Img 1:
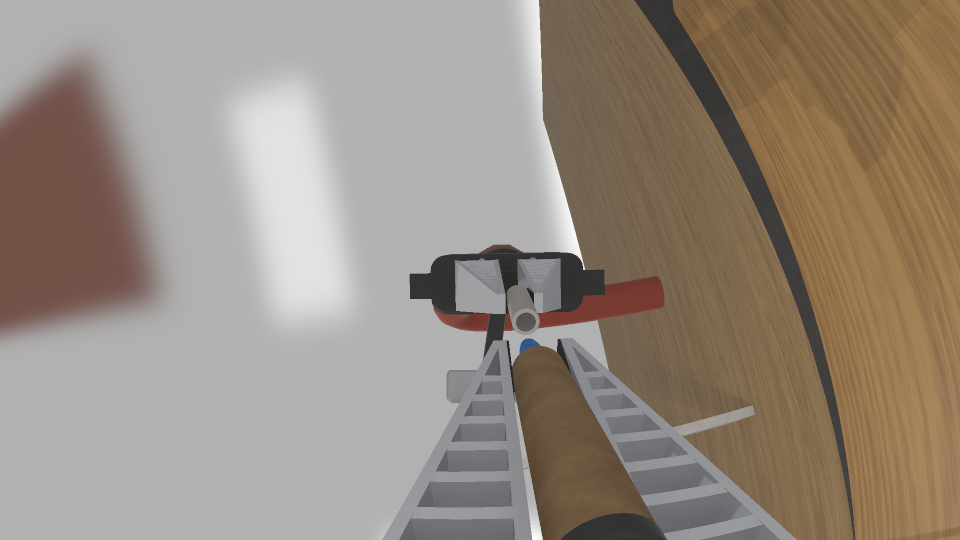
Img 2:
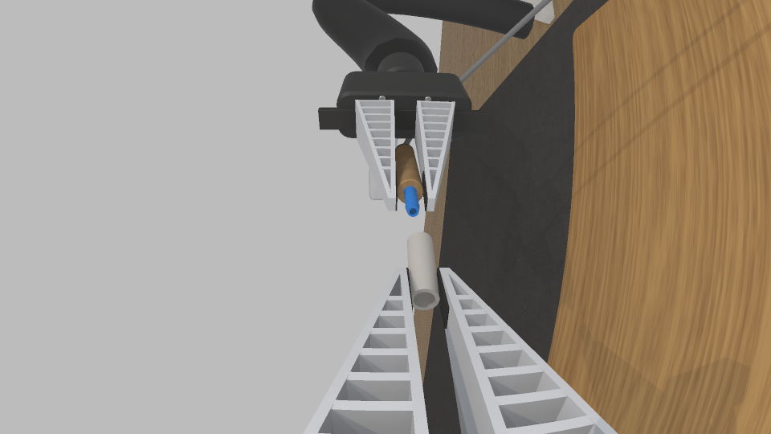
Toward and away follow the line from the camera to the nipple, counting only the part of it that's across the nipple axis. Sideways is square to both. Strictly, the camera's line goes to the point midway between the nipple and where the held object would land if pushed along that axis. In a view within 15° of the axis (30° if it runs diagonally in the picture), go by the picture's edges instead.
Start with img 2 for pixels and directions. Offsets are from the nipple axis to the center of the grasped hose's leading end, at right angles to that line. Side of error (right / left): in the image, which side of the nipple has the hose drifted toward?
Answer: Right
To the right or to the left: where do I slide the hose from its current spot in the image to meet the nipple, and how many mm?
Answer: To the left, 0.9 mm
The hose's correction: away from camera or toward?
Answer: Toward the camera.
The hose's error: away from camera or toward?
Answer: Away from the camera.
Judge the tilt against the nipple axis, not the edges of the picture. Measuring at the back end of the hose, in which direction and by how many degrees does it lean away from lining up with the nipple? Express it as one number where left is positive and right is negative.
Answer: +2°
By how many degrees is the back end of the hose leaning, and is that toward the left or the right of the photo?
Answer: 2°, toward the left.
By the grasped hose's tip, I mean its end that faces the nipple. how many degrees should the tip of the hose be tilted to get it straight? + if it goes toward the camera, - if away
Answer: -7°
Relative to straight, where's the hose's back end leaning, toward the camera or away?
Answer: It's leaning away from the camera.
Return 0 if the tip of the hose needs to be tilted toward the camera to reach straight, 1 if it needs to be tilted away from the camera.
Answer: 1
